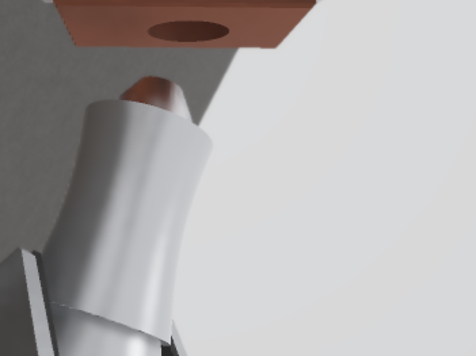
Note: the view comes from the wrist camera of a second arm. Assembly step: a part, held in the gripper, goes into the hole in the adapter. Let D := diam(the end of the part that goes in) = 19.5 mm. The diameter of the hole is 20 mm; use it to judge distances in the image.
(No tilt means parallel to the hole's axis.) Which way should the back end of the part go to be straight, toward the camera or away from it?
Away from the camera, by 16°.

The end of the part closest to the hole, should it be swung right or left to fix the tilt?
It should be swung left.

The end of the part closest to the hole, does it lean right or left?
It leans right.

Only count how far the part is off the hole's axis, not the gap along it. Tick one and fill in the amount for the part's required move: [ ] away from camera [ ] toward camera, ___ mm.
Toward camera, 6.8 mm

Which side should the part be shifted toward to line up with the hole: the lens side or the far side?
the lens side

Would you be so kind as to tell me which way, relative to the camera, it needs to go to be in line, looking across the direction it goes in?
Toward the camera

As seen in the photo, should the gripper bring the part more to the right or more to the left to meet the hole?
It should bring it more to the right.
